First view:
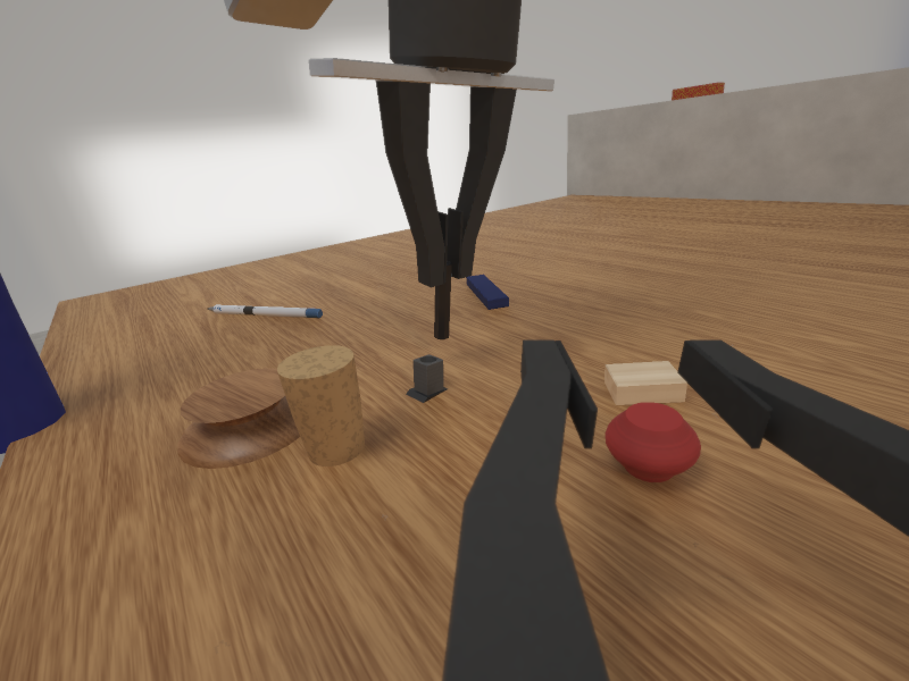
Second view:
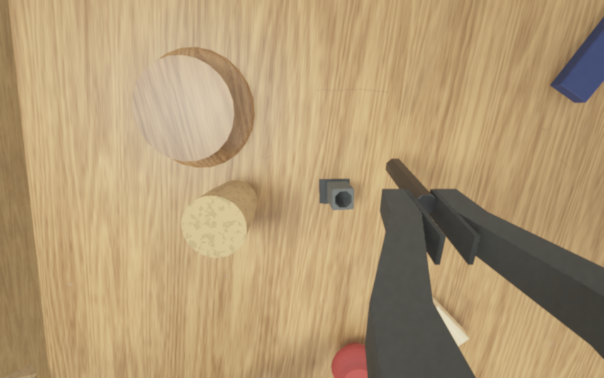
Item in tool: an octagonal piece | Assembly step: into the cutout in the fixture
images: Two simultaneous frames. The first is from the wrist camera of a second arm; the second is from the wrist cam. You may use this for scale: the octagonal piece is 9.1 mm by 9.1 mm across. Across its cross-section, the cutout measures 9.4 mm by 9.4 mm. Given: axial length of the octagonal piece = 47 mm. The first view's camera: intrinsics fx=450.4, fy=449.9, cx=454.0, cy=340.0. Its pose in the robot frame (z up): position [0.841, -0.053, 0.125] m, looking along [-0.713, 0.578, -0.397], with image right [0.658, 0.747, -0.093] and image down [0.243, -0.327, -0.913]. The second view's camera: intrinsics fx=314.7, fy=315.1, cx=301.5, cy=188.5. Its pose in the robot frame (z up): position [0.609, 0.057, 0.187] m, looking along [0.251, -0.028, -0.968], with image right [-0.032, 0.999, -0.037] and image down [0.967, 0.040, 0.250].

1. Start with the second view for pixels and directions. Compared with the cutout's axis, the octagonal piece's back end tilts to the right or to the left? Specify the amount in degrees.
4 degrees left

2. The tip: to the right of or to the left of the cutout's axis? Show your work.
Tip at [394, 166], cutout at [343, 199]
Gap along the axis ≈ 2.6 mm
Pushed straight in, it lands at [392, 165]
Its miss has a component of 47.3 px to the right
Scale that way ≈ 1.78 px/mm
Offset = 47.3 / 1.78 = 26.6 mm
Final answer: Right

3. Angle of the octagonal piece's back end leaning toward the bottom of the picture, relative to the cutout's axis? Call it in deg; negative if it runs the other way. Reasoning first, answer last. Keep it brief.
Tip at [394, 166]
30 mm back along its center line: [411, 188]
If it were straight, that would be at [418, 178]
The difference has a component of 10.3 px toward the bottom of the picture
At about 2.18 px/mm, that's 10.3 / 2.18 = 4.7 mm
Its back end leans asin(4.7 / 30) = 9° that way, so its tip points toward the top of the picture
Final answer: 9

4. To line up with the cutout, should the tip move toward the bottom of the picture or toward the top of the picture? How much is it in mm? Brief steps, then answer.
Tip at [394, 166], cutout at [343, 199]
Gap along the axis ≈ 2.6 mm
Pushed straight in, it lands at [392, 165]
Its miss has a component of 33.4 px toward the top of the picture
Scale that way ≈ 1.77 px/mm
Offset = 33.4 / 1.77 = 18.9 mm
Final answer: 18.9 mm down
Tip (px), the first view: [441, 336]
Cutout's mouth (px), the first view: [428, 359]
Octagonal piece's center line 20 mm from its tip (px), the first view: [442, 306]
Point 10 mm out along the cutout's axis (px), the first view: [427, 342]
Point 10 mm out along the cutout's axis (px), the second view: [347, 204]
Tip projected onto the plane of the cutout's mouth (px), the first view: [441, 340]

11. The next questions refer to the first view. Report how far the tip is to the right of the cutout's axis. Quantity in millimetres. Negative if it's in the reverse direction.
8.2

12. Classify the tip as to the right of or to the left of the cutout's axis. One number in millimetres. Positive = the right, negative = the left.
8.2

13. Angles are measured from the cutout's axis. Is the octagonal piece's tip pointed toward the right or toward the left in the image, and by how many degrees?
Toward the left, 2°

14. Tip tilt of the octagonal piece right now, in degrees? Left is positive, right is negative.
+2°
